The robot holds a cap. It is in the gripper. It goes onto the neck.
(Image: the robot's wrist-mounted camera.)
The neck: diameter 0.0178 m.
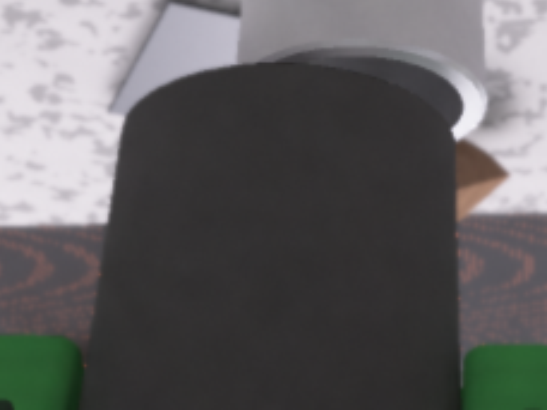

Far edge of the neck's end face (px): [354, 162]
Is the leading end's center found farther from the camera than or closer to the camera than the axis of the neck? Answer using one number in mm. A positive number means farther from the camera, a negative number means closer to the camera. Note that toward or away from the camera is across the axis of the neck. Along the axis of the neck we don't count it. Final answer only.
2.0
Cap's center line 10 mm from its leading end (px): [280, 283]
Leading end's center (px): [289, 142]
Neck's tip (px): [359, 107]
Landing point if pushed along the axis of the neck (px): [291, 118]
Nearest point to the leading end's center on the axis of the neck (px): [358, 132]
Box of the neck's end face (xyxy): [232, 44, 486, 162]
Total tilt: 0°
